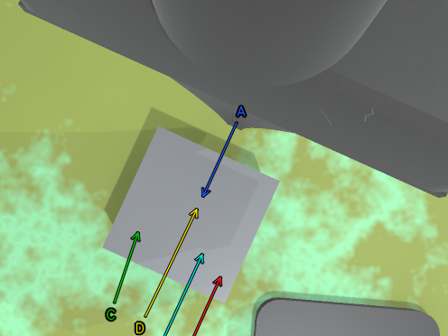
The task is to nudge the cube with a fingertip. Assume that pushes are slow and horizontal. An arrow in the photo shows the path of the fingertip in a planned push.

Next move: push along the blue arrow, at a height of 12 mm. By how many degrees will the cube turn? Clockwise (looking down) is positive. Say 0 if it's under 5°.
0
